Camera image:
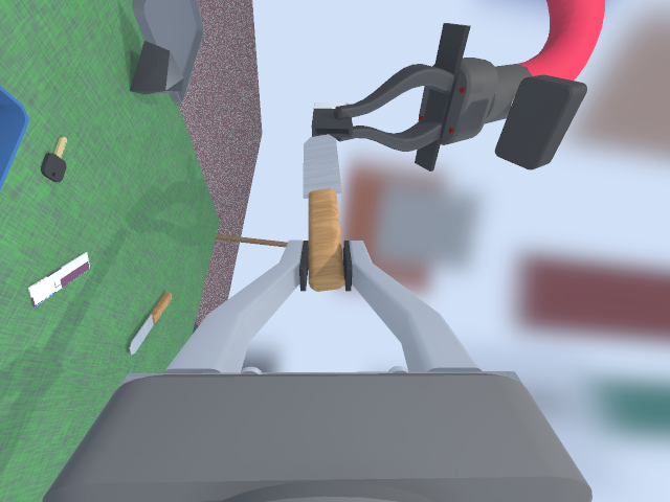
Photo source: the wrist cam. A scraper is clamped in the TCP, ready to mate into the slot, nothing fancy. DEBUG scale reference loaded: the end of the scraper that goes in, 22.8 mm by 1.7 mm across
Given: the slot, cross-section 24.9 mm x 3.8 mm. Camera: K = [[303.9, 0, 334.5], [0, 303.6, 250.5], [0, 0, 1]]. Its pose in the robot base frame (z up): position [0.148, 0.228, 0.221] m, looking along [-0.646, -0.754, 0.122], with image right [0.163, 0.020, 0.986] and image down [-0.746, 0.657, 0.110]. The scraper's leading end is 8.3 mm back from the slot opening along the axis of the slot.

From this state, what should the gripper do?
Tilt the scraper's rear end 3° left and 9° towards the camera, pivoting on its tip. Roll it 10° clockwise, as seen from its rear end. Move the scraper 9.1 mm right. Then push it straight in.
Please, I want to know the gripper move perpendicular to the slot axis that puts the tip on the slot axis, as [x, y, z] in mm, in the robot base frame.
[1.9, 0.0, 9.0]
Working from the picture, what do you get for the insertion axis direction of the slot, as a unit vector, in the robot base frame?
[0.00, -1.00, 0.00]
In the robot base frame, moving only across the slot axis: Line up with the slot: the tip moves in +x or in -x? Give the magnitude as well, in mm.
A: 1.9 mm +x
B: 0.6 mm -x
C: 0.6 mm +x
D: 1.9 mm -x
A
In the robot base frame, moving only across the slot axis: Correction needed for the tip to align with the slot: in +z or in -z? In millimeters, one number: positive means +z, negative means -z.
+9.0
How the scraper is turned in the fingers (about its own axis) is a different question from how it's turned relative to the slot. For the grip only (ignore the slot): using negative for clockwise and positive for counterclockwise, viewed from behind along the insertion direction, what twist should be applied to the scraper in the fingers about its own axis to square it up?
-10°
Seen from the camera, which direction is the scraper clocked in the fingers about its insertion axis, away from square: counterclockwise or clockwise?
counterclockwise
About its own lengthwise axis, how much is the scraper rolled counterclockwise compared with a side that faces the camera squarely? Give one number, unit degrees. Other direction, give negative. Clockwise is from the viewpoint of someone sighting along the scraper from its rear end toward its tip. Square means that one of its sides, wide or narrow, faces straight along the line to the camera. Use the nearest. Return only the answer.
+8
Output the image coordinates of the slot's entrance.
(332, 131)
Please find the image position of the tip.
(319, 136)
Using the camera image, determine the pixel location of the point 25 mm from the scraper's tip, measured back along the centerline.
(320, 155)
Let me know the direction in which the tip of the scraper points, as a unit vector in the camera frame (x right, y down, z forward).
[-0.06, -0.76, 0.64]
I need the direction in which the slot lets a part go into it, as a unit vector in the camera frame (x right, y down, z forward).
[-0.02, -0.66, 0.75]
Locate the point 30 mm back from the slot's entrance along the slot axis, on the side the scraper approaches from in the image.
(332, 147)
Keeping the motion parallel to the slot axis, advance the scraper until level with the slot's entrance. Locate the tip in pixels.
(319, 132)
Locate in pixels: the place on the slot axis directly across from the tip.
(332, 135)
